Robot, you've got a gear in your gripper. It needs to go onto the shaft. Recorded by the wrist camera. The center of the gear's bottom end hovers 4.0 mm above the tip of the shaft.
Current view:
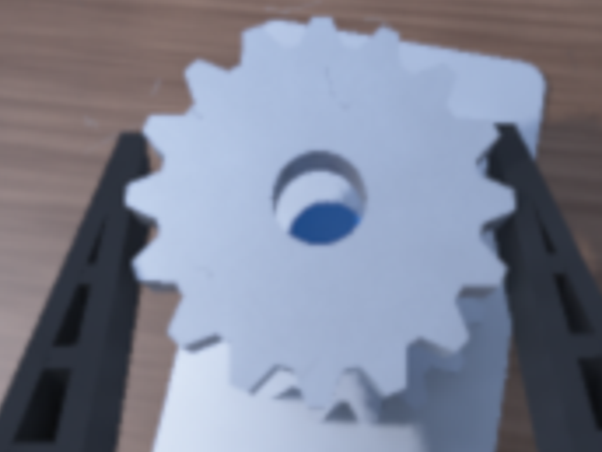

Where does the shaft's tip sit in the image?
(327, 241)
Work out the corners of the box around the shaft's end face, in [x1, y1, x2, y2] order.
[286, 200, 367, 284]
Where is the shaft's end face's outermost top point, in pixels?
(326, 200)
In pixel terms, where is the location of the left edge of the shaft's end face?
(286, 242)
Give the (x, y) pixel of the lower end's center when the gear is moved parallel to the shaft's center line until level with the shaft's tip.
(322, 219)
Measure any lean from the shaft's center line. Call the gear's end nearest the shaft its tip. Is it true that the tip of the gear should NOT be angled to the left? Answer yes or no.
yes
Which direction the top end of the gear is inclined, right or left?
It is inclined to the right.
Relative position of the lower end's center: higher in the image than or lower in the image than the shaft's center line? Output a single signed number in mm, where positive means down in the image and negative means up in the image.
-3
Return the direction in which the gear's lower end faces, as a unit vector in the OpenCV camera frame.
[0.02, 0.40, 0.92]
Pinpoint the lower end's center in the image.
(319, 215)
